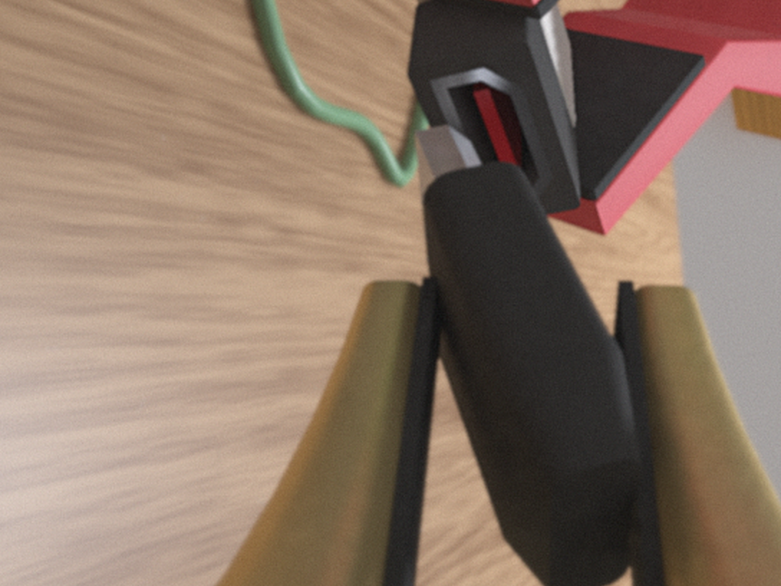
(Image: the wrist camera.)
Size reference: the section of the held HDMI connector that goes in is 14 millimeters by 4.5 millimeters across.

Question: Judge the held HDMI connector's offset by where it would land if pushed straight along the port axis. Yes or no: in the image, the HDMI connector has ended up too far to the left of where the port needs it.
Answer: Yes

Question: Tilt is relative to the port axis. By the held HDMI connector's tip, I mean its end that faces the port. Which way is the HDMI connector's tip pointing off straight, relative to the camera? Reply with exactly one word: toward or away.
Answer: away

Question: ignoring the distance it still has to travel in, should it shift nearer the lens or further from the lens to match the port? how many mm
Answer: further from the lens, 2 mm

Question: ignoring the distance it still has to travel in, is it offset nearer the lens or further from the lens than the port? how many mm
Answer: nearer the lens, 2 mm

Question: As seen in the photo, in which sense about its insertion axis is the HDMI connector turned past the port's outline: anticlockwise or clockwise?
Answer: clockwise

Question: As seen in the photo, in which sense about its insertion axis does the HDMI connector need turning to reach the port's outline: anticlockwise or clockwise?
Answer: anticlockwise

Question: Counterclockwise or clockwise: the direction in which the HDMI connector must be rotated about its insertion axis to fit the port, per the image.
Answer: counterclockwise

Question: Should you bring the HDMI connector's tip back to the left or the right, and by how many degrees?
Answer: The right, 18°

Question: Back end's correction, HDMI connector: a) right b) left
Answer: b

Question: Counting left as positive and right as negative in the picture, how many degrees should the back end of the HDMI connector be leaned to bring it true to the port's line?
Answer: 18°
